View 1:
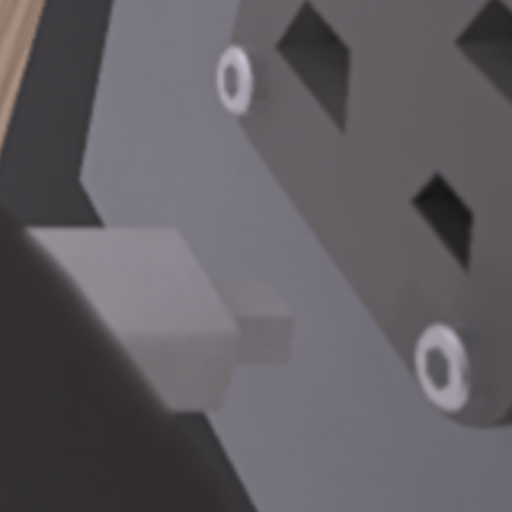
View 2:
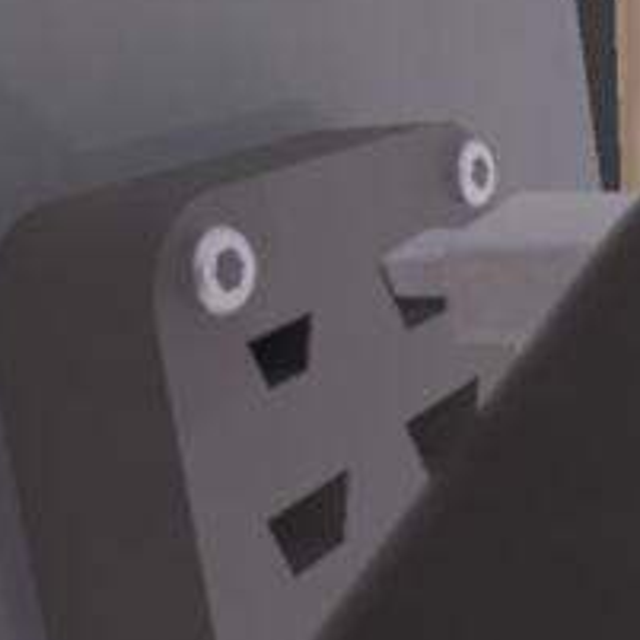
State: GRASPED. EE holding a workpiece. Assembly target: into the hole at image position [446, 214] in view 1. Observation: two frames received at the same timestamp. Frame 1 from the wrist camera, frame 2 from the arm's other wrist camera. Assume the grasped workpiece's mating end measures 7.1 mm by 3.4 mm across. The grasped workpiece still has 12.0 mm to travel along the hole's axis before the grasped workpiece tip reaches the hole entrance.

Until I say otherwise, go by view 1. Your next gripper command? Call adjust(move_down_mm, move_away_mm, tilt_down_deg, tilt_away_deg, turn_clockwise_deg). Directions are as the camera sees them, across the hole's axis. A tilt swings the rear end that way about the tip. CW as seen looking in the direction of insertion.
adjust(-6.5, -3.0, 5, 1, 5)
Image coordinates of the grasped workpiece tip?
(276, 316)
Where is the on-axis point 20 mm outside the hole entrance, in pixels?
(175, 237)
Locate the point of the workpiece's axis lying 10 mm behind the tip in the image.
(144, 317)
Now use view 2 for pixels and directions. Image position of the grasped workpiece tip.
(406, 264)
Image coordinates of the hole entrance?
(284, 353)
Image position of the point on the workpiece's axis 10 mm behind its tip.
(540, 264)
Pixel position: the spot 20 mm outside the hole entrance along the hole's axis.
(538, 336)
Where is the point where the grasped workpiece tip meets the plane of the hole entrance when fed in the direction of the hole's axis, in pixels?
(251, 275)
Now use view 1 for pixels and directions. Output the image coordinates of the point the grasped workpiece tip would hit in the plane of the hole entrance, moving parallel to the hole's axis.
(435, 303)
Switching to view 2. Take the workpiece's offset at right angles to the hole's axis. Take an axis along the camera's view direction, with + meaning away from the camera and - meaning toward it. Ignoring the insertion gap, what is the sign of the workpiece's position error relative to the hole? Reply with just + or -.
-
